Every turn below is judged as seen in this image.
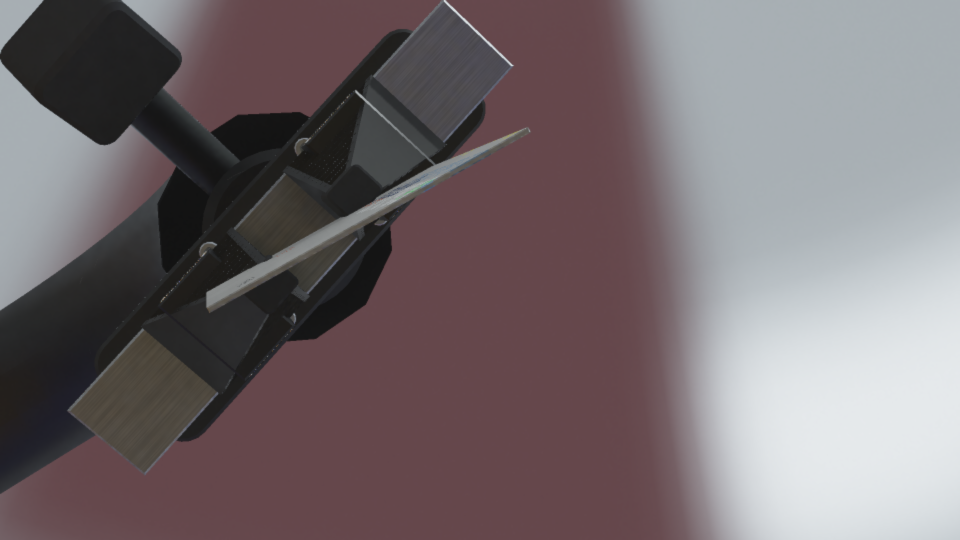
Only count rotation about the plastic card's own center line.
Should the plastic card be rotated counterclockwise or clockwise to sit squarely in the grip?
Counterclockwise
